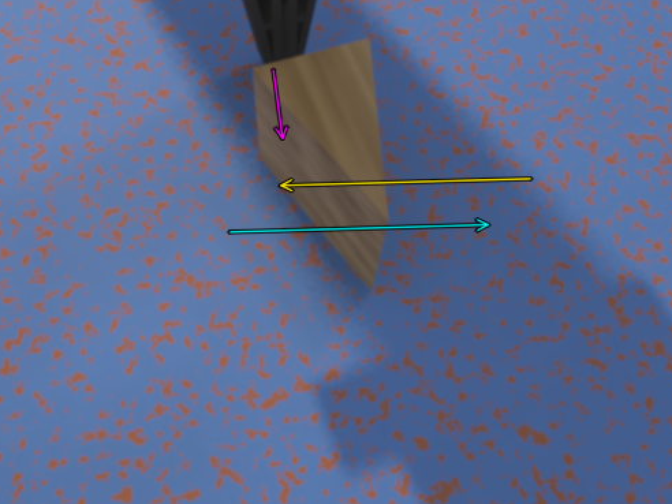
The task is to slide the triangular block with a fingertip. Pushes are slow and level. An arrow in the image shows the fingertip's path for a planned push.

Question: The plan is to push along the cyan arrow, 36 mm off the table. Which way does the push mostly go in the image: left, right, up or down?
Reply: right

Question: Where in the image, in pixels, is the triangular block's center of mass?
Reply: [331, 150]

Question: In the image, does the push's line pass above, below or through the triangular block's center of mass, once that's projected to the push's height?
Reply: Below it

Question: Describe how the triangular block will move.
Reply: It slides, and turns counterclockwise by about 30° (seen from above).
